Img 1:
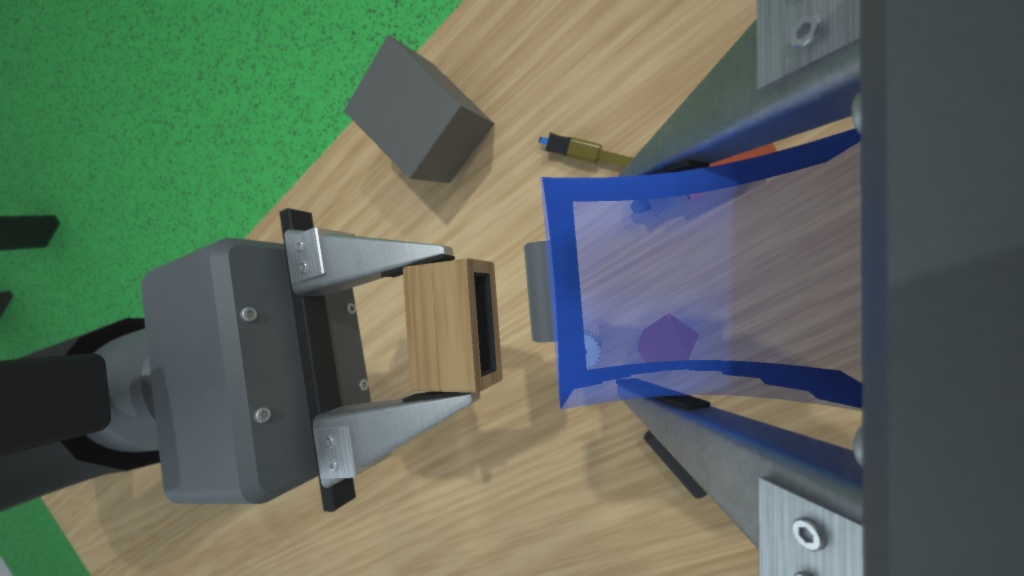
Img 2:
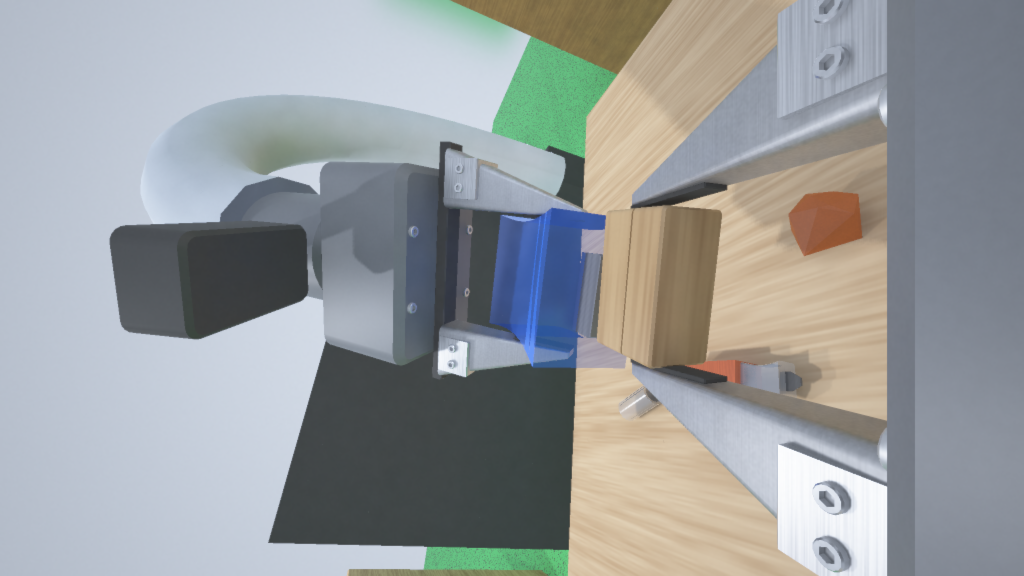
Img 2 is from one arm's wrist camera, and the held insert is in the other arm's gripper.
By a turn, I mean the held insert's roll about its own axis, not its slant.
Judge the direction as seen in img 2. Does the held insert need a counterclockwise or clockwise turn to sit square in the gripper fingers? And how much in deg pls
counterclockwise, 3 deg

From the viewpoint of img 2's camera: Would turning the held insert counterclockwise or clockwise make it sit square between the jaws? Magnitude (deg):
counterclockwise, 3 deg

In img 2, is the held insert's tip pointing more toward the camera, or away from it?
toward
